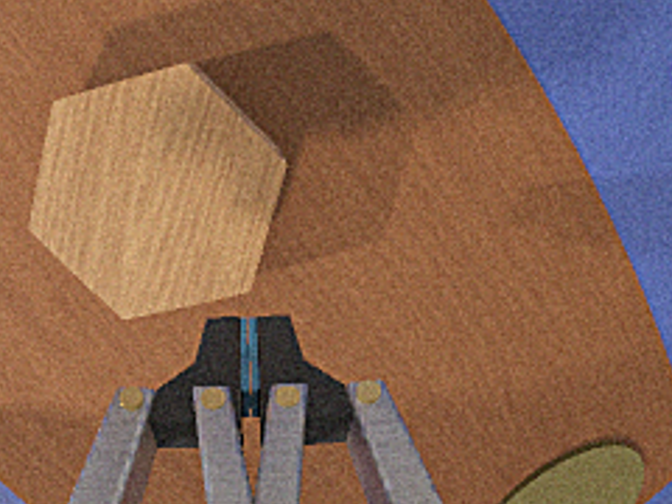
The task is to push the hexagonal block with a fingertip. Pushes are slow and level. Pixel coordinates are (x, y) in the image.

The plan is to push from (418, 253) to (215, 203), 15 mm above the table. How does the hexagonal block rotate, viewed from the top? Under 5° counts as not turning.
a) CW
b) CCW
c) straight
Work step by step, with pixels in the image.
In the image, it goes mostly left.
The center of mass is at (158, 189).
The push's line passes through the center of mass.
Pushing left, through the center of mass, slides it with almost no turn.
Answer: c
